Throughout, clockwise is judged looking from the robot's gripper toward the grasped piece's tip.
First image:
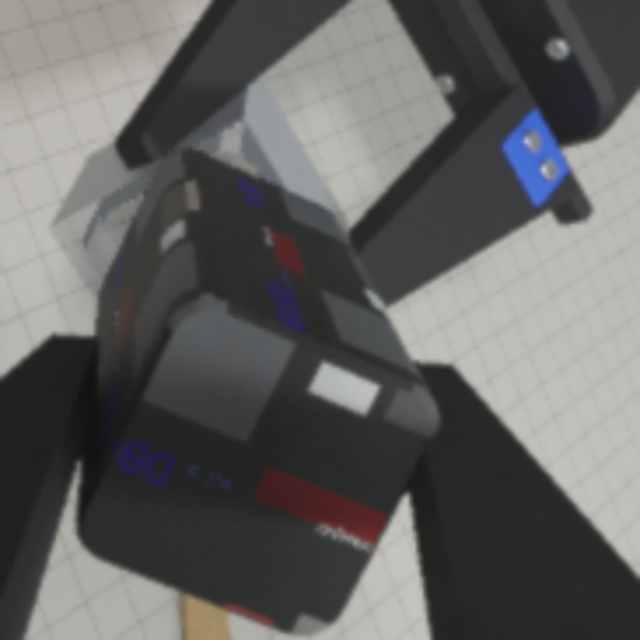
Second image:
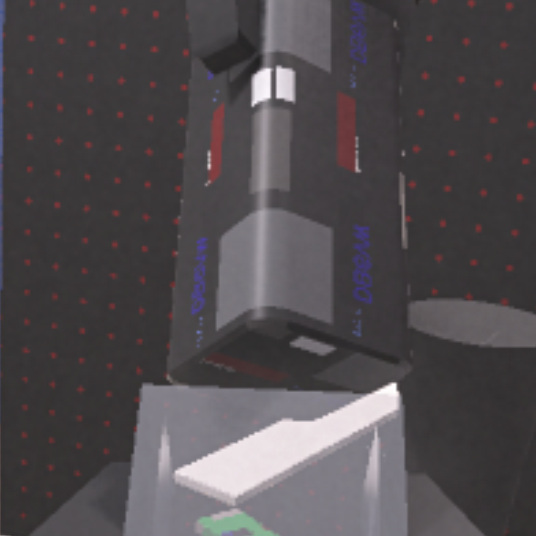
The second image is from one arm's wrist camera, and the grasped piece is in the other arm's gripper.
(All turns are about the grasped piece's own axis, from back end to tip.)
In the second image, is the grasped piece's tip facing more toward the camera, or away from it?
toward
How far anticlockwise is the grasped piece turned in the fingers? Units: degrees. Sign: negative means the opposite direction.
-21.7
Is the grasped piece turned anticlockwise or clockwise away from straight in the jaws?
clockwise
